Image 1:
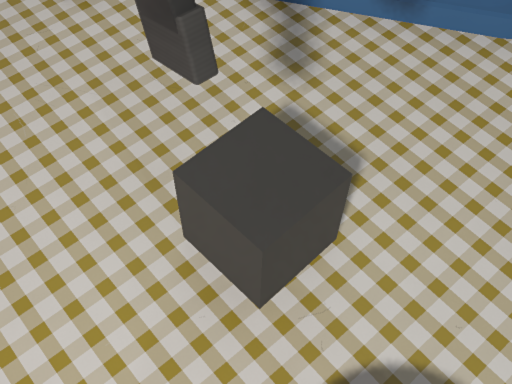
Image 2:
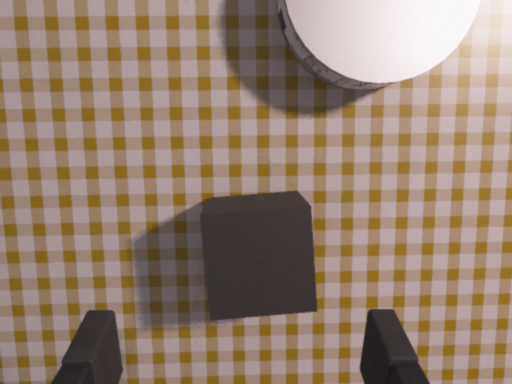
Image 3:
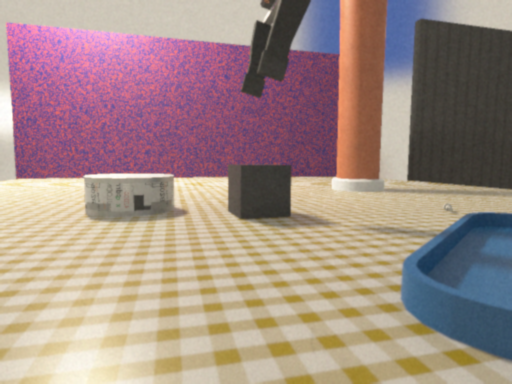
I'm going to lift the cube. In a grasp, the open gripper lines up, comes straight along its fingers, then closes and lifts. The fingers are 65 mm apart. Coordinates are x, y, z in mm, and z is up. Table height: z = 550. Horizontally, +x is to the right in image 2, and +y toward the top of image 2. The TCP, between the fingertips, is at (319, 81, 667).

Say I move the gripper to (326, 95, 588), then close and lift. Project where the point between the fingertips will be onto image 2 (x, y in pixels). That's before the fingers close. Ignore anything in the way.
(256, 223)

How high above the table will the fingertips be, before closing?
38 mm

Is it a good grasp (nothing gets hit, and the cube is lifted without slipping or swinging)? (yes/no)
yes

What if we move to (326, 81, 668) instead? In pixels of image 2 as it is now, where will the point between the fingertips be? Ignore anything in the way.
(268, 341)

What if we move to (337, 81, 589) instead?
(282, 255)

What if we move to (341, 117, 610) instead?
(298, 180)

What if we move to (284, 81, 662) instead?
(112, 334)

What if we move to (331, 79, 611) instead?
(272, 275)

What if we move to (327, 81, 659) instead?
(268, 326)
